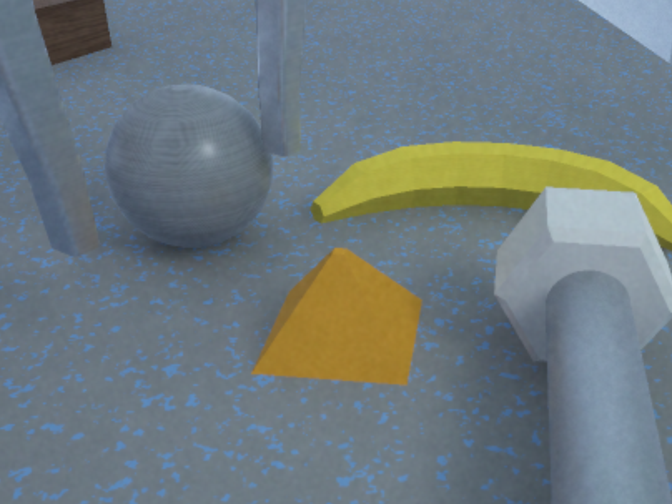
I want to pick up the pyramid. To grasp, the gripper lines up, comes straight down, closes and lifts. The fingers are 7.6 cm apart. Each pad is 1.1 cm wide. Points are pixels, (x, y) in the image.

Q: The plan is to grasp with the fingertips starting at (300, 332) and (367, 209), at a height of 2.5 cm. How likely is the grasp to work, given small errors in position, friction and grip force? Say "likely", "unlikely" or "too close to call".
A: too close to call
